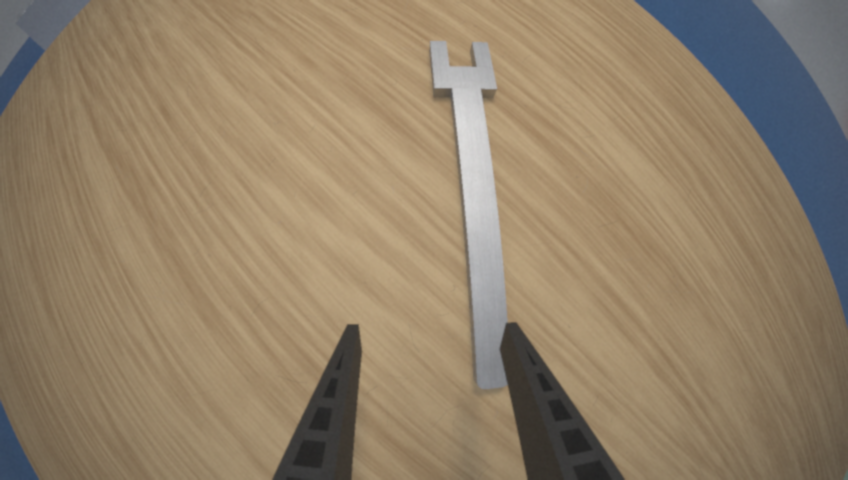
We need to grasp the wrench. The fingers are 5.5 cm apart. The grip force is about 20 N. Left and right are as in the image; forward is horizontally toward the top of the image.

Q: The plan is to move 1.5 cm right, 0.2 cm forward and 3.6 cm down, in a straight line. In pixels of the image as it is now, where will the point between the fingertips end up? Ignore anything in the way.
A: (457, 327)

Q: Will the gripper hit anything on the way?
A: No.
